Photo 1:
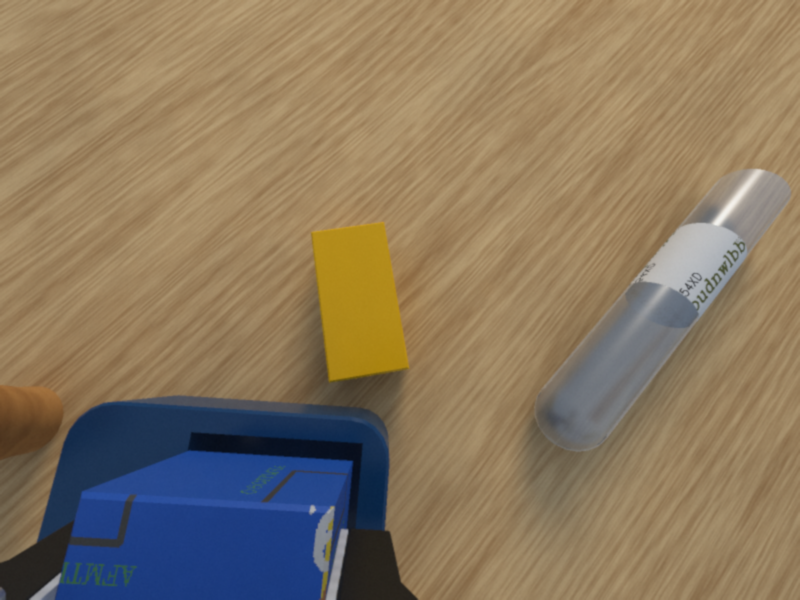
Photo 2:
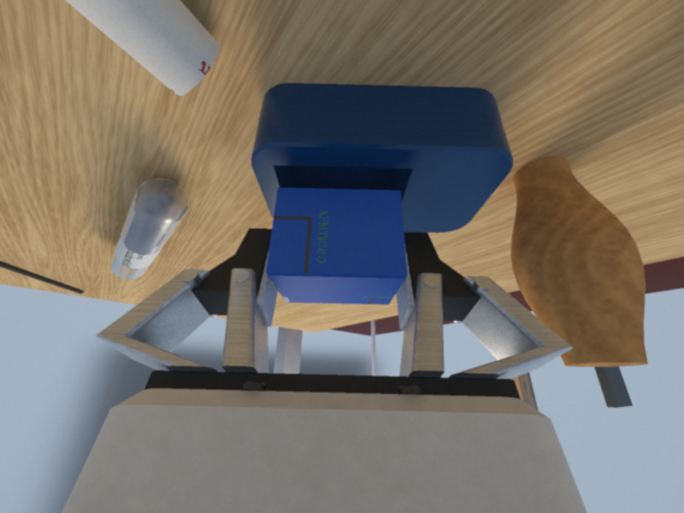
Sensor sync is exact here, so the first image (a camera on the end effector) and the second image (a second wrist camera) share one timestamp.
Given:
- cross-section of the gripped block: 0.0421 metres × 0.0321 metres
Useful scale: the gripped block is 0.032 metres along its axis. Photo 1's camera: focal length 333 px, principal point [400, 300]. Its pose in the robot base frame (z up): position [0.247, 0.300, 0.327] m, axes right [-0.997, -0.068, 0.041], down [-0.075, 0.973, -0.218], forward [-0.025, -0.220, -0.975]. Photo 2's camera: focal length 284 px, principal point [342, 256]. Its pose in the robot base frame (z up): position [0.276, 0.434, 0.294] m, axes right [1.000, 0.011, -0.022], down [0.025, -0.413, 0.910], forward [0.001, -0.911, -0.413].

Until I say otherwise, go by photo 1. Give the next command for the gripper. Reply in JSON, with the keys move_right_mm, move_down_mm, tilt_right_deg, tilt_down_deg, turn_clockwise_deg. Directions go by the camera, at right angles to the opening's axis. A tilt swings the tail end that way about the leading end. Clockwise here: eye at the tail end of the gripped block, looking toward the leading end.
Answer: {"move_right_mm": -1.1, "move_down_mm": -0.2, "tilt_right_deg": 0, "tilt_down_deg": 0, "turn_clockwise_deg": 0}
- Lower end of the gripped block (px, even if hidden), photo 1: [262, 524]
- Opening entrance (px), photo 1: [267, 512]
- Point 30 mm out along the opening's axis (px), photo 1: [209, 580]
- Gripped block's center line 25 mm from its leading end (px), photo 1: [211, 585]
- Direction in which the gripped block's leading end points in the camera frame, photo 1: [-0.04, 0.22, 0.97]
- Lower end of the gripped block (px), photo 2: [339, 213]
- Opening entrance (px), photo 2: [342, 199]
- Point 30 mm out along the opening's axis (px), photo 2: [340, 268]
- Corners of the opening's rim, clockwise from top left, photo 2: [273, 165], [413, 168], [393, 225], [290, 222]
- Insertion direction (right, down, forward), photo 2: [0.02, -0.91, 0.41]
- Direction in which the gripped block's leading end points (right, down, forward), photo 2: [0.02, -0.91, 0.41]
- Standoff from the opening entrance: 6.5 mm
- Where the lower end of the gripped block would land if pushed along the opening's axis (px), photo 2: [339, 199]
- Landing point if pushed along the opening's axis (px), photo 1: [271, 513]
